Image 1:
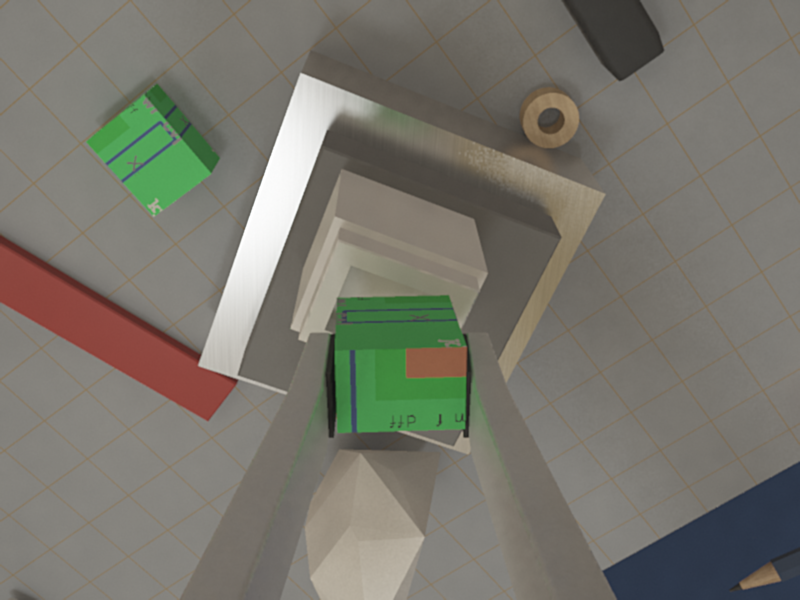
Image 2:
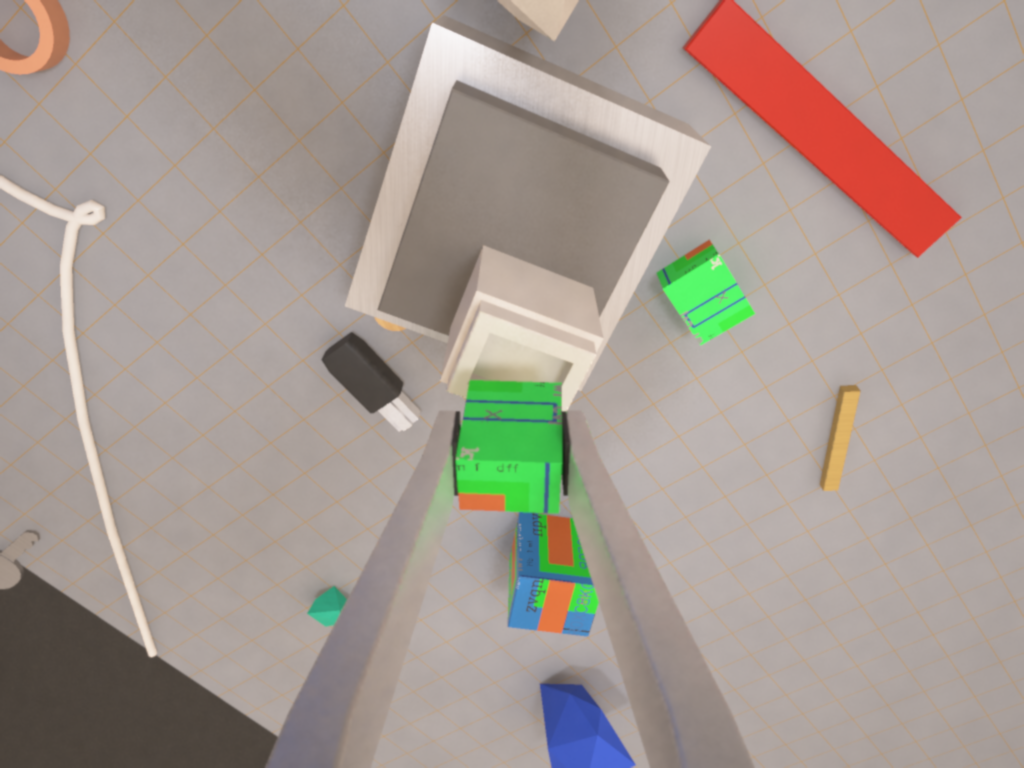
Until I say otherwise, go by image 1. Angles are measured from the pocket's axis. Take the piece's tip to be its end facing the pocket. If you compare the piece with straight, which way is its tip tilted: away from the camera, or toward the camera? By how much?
Away from the camera, 7 degrees

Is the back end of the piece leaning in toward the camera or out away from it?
toward

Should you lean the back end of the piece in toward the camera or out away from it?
away

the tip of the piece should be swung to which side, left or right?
right

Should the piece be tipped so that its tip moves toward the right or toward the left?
Its tip should move toward the right.

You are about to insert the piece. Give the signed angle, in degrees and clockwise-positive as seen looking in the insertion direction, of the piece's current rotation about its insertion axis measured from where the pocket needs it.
-22°

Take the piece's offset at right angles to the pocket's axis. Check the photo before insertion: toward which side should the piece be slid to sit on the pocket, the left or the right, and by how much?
The left, 1.1 mm

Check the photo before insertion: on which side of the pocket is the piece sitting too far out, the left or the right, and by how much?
The right, 1.1 mm

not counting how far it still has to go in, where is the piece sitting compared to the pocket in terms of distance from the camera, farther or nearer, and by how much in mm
nearer, 2.5 mm

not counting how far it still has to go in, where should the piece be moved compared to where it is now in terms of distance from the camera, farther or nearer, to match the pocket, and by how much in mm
farther, 2.5 mm
